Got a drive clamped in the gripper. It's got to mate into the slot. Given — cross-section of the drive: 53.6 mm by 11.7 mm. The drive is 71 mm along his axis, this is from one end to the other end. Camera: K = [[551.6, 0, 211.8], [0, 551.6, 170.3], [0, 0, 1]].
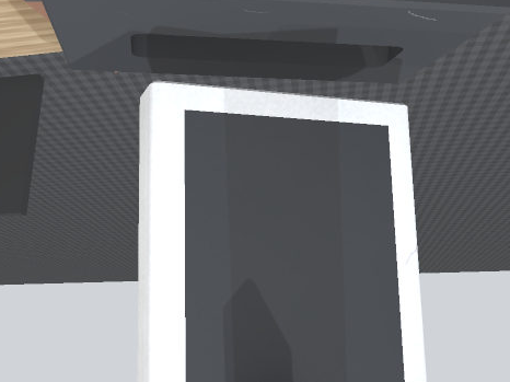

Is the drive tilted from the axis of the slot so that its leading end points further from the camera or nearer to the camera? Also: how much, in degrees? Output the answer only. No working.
1° further
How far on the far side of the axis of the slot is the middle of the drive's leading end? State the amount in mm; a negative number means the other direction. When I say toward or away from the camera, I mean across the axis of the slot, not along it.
-3
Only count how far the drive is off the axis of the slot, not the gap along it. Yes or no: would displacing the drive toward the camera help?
No
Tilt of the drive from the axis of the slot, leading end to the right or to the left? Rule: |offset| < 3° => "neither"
neither
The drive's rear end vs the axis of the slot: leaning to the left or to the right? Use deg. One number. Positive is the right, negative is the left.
1
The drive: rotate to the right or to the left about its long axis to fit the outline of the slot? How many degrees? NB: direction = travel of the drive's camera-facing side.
12° left
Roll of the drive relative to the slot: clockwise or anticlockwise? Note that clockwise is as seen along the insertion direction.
clockwise
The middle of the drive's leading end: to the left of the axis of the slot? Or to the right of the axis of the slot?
right
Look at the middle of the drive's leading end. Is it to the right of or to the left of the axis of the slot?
right
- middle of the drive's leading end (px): (278, 100)
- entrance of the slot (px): (265, 52)
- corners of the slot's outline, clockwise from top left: (130, 33), (407, 47), (380, 68), (131, 56)
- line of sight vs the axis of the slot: 70°
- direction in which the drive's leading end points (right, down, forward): [-0.01, -0.99, 0.16]
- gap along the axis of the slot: 11 mm
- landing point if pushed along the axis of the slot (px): (277, 46)
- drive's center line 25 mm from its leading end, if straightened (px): (279, 228)
